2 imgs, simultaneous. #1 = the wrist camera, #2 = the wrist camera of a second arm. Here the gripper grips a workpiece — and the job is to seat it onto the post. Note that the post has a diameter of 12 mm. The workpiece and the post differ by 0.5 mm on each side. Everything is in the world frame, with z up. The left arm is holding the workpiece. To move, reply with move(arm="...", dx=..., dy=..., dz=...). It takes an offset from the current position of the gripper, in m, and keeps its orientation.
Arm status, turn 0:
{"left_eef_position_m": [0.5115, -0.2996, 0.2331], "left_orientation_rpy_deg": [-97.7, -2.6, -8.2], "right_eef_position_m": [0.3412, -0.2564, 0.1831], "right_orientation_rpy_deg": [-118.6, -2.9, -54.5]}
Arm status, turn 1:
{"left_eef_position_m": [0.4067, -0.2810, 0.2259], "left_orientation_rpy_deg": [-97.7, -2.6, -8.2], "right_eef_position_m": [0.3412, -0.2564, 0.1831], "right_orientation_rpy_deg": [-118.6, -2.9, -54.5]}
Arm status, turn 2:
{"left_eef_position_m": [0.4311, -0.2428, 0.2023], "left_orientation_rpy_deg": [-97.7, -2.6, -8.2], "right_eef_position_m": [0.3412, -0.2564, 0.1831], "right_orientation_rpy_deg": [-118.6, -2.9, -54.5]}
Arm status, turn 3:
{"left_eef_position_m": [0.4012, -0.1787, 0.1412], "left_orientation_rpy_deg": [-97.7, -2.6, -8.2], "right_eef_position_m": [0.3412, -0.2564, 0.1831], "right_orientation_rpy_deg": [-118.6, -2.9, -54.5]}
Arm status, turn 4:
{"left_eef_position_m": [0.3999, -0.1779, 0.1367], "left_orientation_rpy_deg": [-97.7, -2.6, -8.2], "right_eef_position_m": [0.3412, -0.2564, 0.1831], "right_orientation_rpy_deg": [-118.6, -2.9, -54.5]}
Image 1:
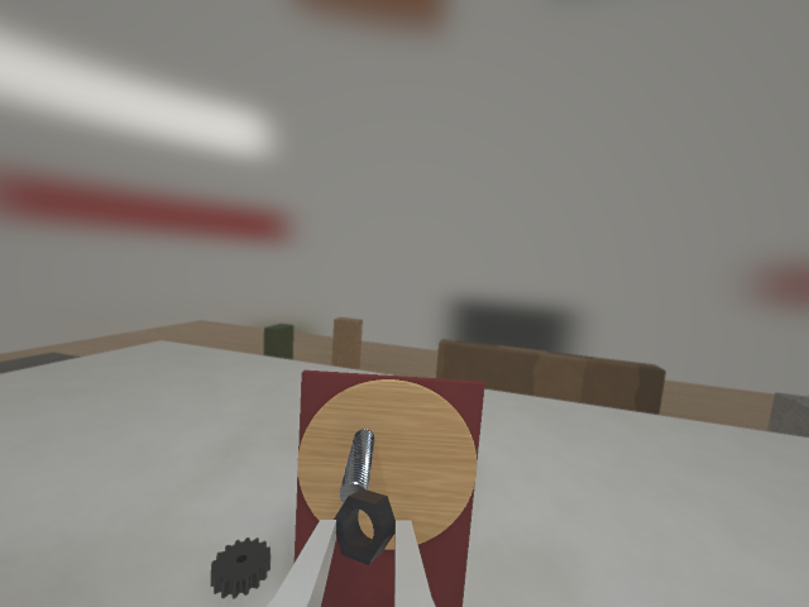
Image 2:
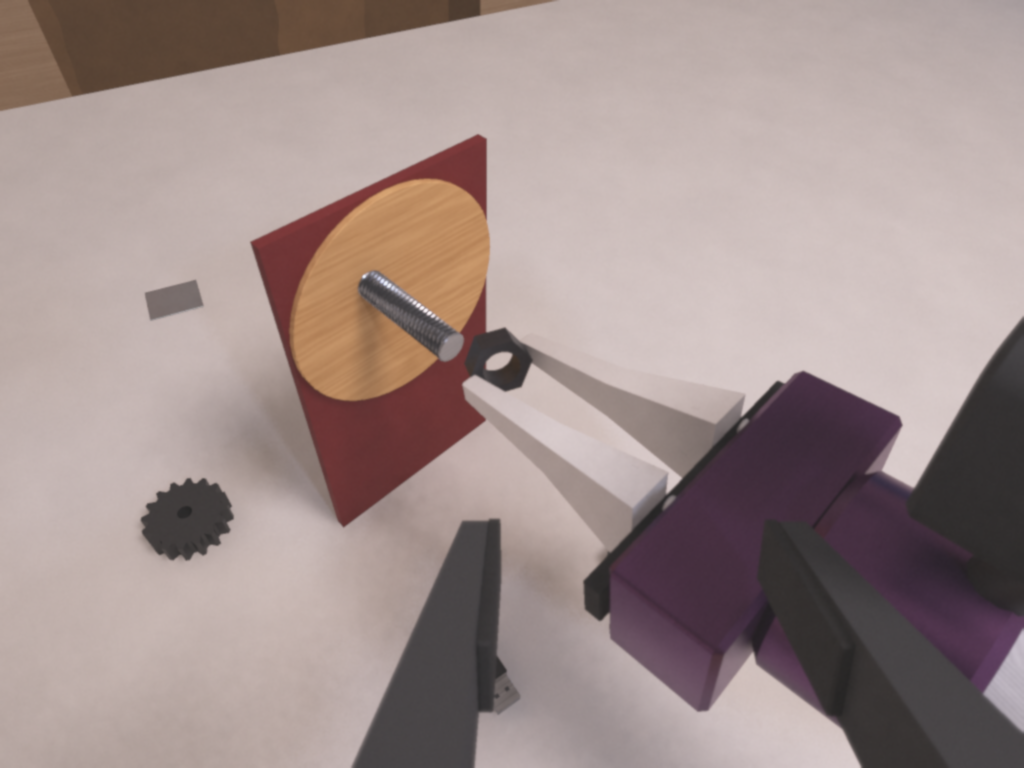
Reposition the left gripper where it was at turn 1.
move(arm="left", dx=0.0068, dy=-0.1031, dz=0.0892)
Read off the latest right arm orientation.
[-118.6, -2.9, -54.5]
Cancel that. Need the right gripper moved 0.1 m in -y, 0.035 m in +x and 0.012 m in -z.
move(arm="right", dx=0.0350, dy=-0.1000, dz=-0.0120)
